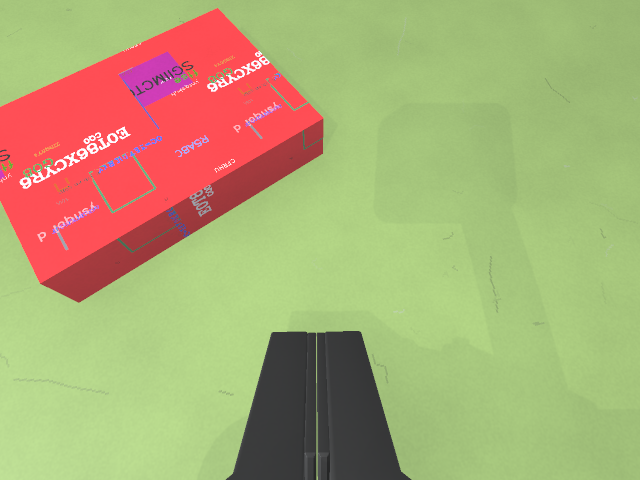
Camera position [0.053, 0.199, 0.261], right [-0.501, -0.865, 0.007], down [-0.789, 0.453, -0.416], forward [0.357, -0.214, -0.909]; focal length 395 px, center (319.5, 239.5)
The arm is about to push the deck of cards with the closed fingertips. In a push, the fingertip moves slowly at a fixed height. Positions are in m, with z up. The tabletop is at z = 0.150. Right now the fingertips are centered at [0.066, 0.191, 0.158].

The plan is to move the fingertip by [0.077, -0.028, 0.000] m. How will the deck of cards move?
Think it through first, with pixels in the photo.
The push goes from [316, 358] to [274, 111].
In the photo, it goes mostly up.
The center of mass is at [155, 139].
The push's line passes right of the center of mass.
Pushing up, right of the center of mass, turns it counterclockwise.
Answer: It slides, and turns counterclockwise by about 30° (seen from above).

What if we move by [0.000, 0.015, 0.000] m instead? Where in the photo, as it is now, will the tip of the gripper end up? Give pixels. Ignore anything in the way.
[261, 391]

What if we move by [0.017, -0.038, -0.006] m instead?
[397, 246]
